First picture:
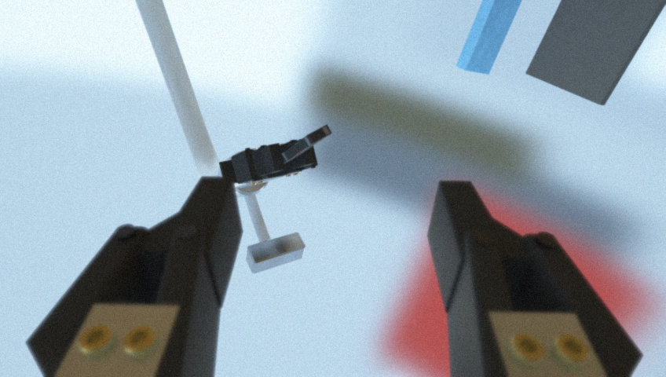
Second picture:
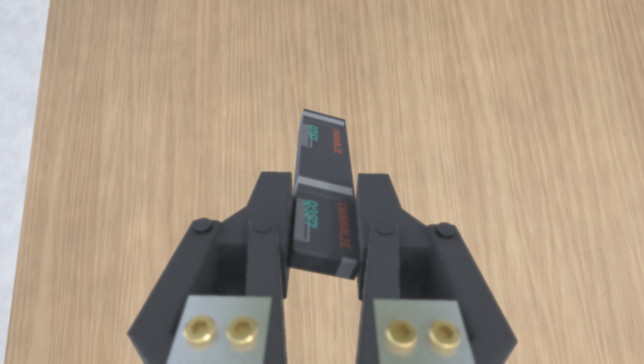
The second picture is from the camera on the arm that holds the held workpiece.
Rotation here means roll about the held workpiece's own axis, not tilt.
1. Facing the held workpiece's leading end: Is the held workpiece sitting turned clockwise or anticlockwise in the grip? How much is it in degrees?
anticlockwise, 16°
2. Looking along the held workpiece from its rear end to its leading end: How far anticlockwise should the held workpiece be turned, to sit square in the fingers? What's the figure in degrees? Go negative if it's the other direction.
+16
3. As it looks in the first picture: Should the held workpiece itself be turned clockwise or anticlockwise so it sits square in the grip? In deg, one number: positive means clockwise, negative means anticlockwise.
+16
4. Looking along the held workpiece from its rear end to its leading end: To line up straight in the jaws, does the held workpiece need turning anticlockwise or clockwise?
anticlockwise
